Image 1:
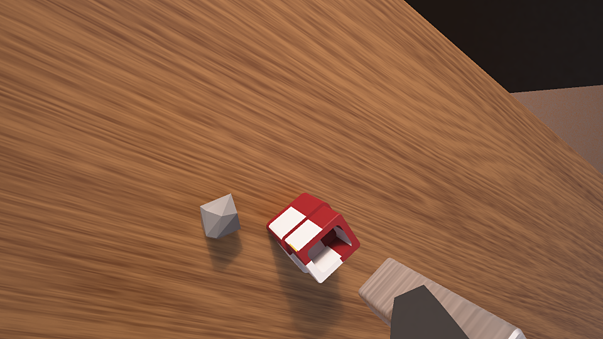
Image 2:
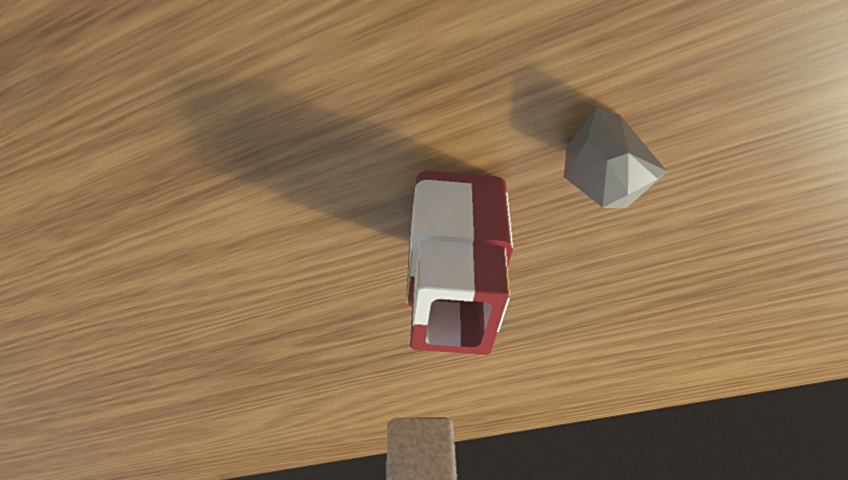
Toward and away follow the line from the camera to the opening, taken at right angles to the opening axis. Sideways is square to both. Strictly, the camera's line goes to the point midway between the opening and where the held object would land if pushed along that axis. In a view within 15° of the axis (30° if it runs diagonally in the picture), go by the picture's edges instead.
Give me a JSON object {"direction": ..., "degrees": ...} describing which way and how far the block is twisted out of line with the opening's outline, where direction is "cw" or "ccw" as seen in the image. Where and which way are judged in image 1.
{"direction": "ccw", "degrees": 3}
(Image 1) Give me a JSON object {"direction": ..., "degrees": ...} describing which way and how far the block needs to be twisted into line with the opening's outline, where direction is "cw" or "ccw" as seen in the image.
{"direction": "cw", "degrees": 3}
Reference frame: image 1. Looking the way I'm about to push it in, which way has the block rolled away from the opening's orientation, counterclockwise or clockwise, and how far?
Counterclockwise, 3°.
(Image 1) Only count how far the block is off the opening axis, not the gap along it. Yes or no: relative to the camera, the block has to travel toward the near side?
Yes
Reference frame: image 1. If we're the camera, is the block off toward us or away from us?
away from us
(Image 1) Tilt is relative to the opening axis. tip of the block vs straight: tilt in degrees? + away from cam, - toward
+3°
